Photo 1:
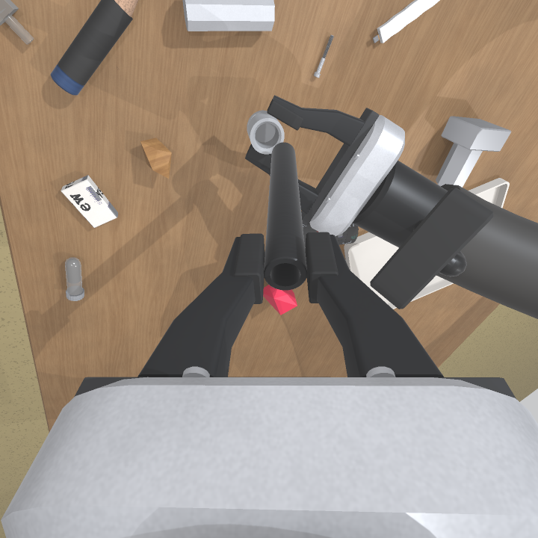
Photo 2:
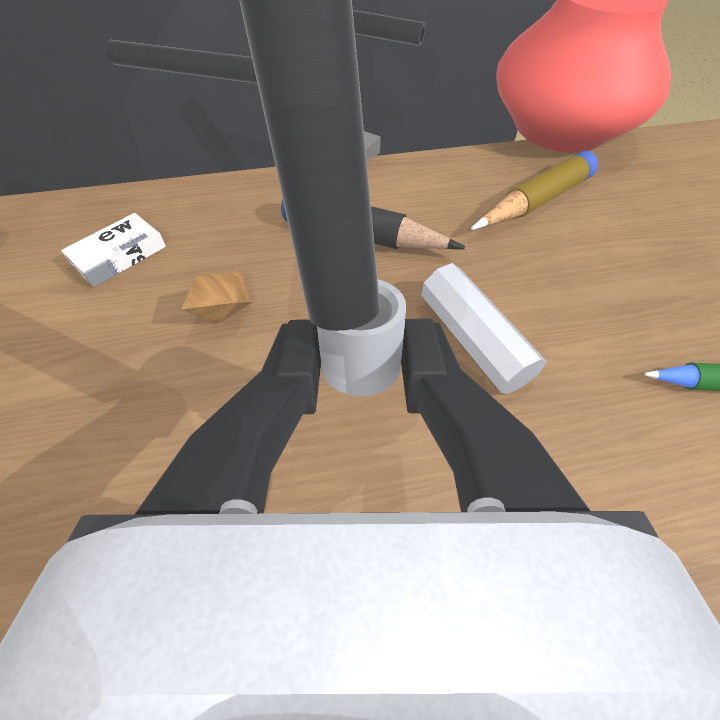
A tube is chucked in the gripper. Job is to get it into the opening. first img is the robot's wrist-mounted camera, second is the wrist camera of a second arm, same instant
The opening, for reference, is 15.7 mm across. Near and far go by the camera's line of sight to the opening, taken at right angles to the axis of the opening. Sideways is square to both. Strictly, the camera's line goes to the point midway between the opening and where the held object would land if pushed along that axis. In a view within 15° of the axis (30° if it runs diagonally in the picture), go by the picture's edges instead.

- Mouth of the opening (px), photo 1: (267, 136)
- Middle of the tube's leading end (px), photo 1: (283, 154)
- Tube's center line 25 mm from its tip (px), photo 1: (283, 169)
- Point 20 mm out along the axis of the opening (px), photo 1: (272, 146)
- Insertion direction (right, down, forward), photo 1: [-0.15, -0.60, 0.78]
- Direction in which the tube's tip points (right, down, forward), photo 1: [0.03, -0.63, 0.78]
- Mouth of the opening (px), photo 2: (360, 304)
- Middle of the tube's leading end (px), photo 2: (344, 309)
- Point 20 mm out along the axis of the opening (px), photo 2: (360, 231)
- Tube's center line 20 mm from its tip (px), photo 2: (329, 216)
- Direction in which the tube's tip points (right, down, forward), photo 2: [0.11, 0.77, 0.62]
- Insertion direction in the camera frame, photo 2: [0.01, 0.68, 0.73]
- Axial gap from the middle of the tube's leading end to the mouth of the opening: 9 mm
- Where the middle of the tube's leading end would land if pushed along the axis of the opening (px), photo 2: (345, 339)
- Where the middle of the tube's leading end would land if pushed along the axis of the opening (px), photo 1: (281, 150)
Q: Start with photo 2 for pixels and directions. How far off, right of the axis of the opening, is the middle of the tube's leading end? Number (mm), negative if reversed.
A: -4
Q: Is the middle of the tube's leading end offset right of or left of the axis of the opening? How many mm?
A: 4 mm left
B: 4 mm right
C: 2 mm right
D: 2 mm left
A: A
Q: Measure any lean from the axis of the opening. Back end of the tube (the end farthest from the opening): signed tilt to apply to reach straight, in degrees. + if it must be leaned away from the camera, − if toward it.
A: -9°
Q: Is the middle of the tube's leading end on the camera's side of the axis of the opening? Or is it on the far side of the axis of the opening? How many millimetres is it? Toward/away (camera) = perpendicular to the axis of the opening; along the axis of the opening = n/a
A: 12 mm to the camera's side
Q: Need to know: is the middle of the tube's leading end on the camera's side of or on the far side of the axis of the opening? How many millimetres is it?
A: 12 mm to the camera's side
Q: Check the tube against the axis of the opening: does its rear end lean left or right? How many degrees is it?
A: 6° left
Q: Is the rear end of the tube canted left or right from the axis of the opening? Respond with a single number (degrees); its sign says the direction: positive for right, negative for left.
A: -6
